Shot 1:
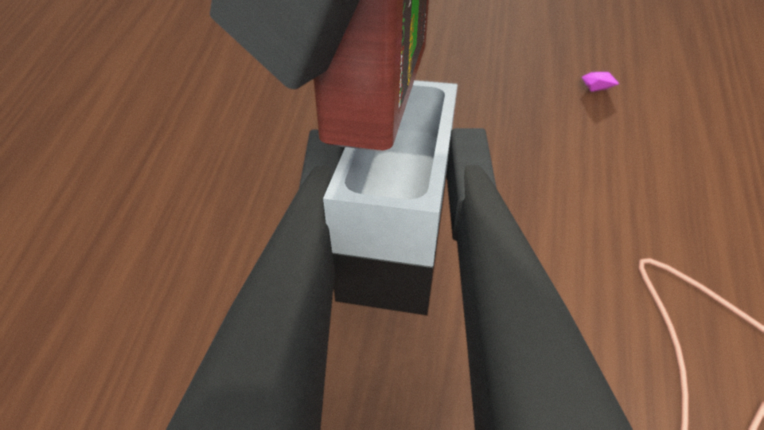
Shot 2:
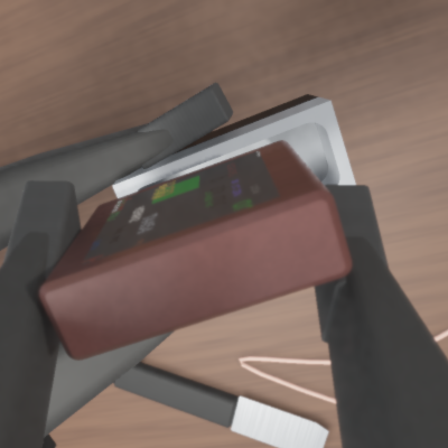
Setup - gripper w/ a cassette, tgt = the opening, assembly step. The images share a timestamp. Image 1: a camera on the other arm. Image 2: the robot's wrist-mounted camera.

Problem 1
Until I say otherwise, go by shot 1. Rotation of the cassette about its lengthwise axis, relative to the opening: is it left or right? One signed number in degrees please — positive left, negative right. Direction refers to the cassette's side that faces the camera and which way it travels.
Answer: 1
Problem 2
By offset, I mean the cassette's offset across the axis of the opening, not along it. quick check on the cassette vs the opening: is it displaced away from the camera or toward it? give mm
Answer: toward the camera, 8 mm
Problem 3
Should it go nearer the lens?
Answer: No
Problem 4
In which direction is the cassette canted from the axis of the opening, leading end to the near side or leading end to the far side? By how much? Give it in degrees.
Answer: far side, 1 degree
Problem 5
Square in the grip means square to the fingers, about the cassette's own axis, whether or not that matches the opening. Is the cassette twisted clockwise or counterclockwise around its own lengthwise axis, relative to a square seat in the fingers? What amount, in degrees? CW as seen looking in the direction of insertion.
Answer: counterclockwise, 21 degrees
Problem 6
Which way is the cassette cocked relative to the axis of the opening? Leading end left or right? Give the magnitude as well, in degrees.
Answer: left, 1 degree
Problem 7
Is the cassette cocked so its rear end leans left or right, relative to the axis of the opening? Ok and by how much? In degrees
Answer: right, 1 degree
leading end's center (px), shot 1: (379,89)
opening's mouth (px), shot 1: (401,132)
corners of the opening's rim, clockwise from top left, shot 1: (383,82), (446,88), (426,201), (340,191)
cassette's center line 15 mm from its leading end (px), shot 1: (380,23)
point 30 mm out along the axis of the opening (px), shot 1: (404,15)
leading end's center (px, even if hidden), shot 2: (198,200)
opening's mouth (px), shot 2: (235,190)
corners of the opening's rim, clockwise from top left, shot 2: (127,192), (322,116), (344,188), (155,258)
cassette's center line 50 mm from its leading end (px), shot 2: (193,265)
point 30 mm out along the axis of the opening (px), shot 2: (242,215)
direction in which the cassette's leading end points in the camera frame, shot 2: [0.04, -0.36, 0.93]
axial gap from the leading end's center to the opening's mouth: 0.016 m
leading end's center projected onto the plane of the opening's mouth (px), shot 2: (198,188)
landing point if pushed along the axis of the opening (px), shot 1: (380,149)
